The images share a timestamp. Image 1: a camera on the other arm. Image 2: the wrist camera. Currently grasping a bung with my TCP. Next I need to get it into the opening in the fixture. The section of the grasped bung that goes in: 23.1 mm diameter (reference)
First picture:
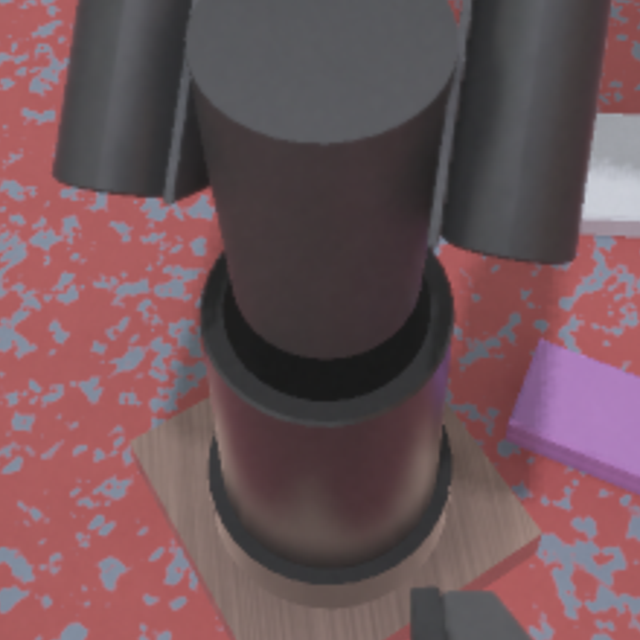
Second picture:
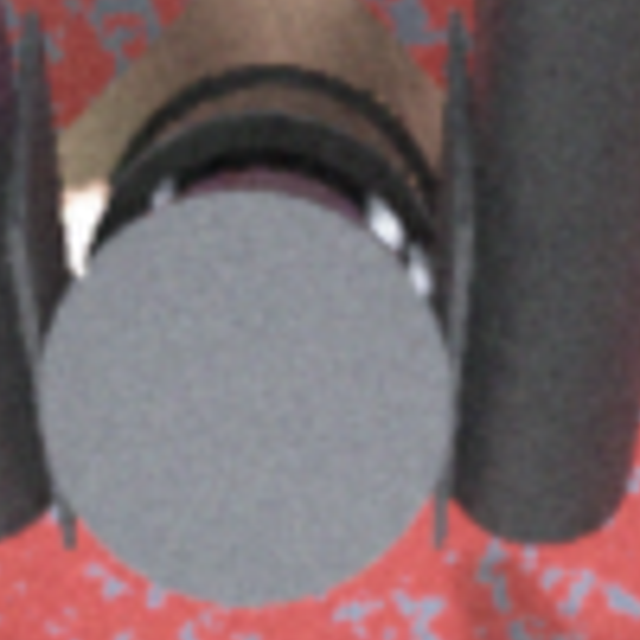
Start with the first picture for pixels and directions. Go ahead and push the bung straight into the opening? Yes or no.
Yes. It's lined up and straight, so push it straight in.
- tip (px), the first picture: (326, 273)
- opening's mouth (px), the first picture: (327, 304)
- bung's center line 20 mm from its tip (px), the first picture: (324, 164)
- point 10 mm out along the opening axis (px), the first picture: (326, 256)
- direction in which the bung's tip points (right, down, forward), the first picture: [0.00, 0.69, 0.72]
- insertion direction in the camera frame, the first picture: [0.00, 0.69, 0.72]
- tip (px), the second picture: (261, 316)
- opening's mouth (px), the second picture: (263, 307)
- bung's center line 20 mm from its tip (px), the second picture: (254, 357)
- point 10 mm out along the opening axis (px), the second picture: (260, 325)
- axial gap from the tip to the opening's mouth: 6.3 mm
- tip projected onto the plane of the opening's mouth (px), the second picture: (263, 305)
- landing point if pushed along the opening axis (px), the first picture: (327, 303)
